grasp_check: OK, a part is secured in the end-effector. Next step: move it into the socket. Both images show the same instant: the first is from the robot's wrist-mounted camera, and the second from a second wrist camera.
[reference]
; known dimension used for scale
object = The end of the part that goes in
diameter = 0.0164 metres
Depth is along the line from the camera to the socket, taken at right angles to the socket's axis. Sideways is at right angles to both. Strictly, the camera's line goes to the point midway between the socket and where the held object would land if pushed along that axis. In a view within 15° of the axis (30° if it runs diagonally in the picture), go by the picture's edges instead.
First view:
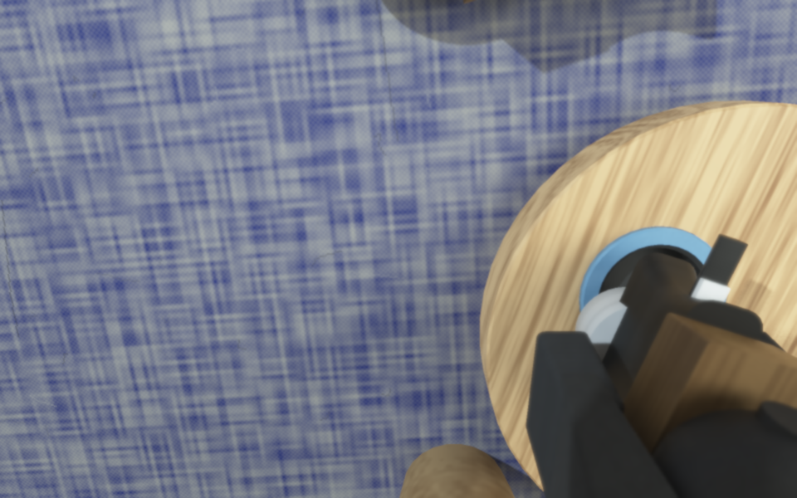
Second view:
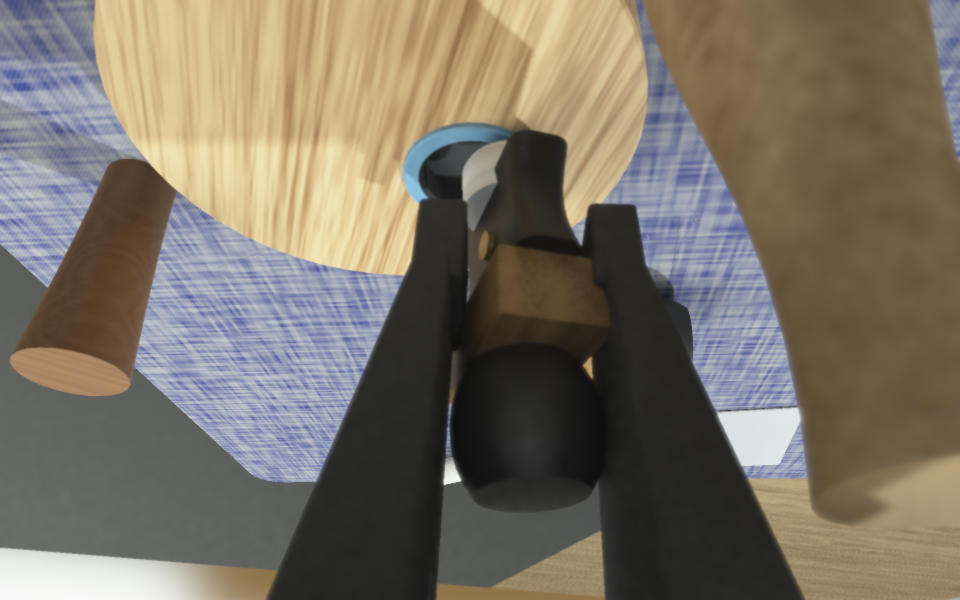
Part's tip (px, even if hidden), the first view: (620, 328)
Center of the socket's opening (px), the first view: (654, 298)
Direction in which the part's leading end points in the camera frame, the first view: [0.07, -0.29, 0.96]
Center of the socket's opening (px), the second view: (472, 180)
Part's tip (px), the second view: (507, 171)
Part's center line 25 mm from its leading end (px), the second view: (516, 287)
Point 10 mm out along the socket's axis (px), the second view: (471, 222)
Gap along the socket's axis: 2.3 mm
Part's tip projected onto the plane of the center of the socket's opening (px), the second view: (507, 162)
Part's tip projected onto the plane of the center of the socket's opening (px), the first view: (616, 323)
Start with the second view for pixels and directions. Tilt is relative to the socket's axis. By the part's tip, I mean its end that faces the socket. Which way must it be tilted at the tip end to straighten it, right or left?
right
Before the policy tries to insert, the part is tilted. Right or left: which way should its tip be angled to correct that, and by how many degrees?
Right, 3 degrees
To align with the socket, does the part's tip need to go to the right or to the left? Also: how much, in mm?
6.4 mm left
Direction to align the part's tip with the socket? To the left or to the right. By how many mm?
6.4 mm left
